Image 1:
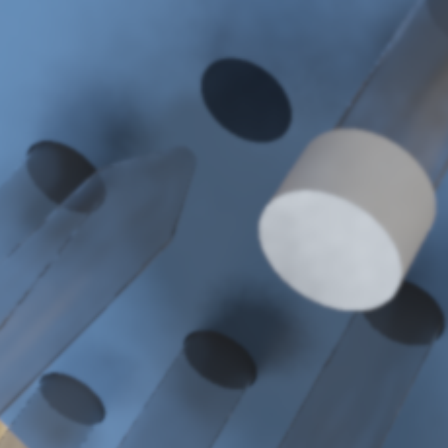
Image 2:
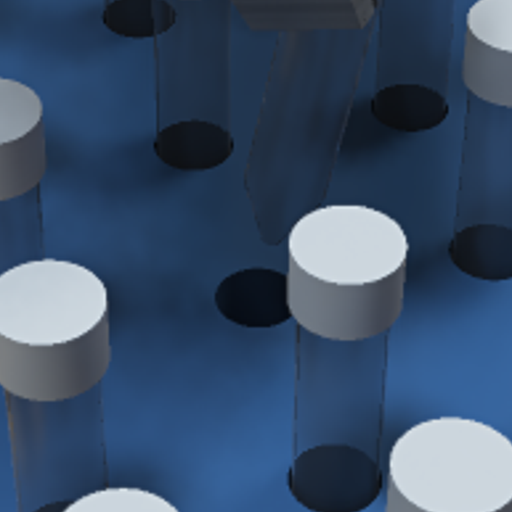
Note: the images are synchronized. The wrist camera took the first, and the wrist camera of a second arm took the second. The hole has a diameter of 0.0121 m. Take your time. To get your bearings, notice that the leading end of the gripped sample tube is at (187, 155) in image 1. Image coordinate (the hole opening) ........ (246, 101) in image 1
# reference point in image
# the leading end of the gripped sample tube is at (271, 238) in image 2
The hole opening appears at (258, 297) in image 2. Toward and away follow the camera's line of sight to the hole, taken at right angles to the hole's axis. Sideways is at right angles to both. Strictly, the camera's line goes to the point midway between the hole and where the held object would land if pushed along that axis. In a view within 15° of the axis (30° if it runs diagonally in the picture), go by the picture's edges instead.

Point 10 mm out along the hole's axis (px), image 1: (210, 150)
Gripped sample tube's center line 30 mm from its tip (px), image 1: (17, 320)
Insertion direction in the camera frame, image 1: [0.36, -0.71, 0.60]
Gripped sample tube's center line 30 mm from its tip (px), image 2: (315, 69)
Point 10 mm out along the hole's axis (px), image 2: (258, 245)
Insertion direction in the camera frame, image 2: [-0.02, 0.74, 0.68]
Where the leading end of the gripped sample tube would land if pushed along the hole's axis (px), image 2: (269, 302)
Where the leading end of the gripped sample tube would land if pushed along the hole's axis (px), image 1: (231, 95)
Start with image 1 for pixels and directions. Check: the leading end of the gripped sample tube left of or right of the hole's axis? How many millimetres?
Left, 1.7 mm
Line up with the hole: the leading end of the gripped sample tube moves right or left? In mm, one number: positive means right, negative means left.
1.7
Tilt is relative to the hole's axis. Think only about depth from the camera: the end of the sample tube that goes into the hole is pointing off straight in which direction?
Toward the camera
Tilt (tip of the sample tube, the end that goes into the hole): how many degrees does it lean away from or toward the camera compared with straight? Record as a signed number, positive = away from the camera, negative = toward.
-7°
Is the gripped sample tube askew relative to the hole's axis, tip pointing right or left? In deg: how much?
Right, 7°
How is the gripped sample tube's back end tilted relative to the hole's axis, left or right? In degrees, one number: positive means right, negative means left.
-7
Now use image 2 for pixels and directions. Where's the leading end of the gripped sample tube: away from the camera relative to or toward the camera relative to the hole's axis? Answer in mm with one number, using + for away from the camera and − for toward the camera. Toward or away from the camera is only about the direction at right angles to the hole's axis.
-0.9
